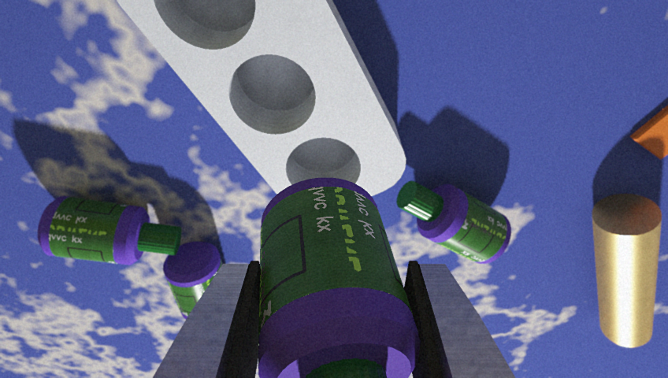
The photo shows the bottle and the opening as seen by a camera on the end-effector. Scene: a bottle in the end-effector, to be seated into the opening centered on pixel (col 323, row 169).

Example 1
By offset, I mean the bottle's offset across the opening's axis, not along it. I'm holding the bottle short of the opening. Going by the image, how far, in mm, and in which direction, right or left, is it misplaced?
1.1 mm, left
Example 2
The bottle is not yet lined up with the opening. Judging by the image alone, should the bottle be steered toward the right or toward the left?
Toward the right
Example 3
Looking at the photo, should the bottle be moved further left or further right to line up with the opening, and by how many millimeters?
Further right, 1.1 mm
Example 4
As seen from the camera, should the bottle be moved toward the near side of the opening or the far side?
far
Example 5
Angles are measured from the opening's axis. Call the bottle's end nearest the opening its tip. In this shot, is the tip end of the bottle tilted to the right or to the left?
It's tilted to the left.
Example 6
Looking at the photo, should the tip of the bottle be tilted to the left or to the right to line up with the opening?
To the right.
